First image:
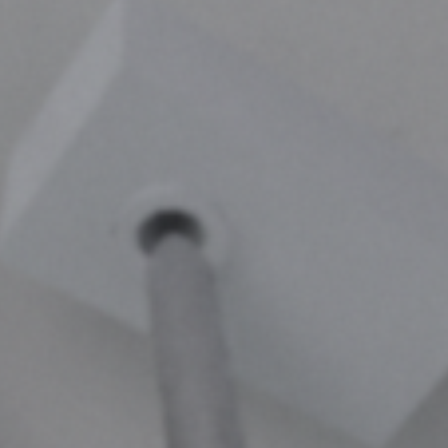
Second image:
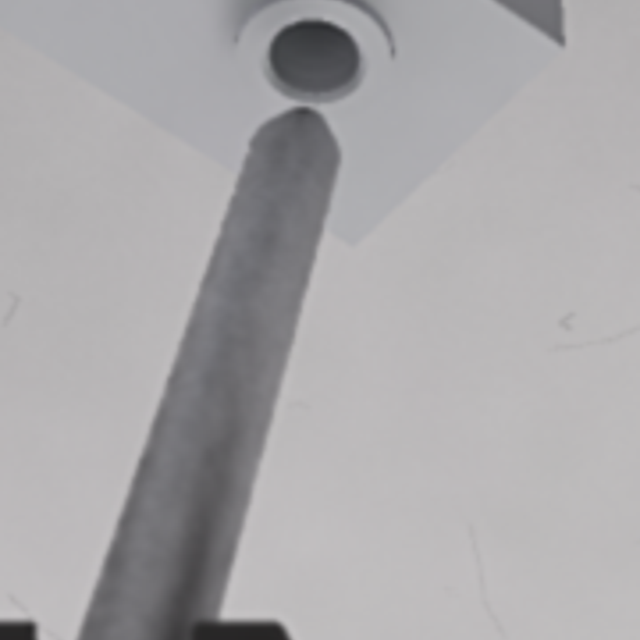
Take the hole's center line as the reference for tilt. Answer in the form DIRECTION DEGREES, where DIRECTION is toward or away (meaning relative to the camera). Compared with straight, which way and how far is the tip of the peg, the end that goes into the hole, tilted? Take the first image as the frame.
toward 8
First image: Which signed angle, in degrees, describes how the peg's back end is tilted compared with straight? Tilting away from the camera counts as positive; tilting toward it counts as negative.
+8°
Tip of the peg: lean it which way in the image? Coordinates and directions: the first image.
Right
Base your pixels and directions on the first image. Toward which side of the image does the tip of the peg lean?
Left
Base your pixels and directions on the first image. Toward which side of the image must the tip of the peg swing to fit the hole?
Right
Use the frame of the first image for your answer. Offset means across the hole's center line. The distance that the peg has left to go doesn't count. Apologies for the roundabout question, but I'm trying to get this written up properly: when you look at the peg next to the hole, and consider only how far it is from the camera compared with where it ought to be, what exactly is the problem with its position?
It's too close to the camera
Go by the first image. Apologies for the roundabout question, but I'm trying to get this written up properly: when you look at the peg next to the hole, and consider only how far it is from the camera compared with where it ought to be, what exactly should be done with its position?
Move it farther from the camera
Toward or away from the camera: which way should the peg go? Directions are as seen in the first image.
Away from the camera
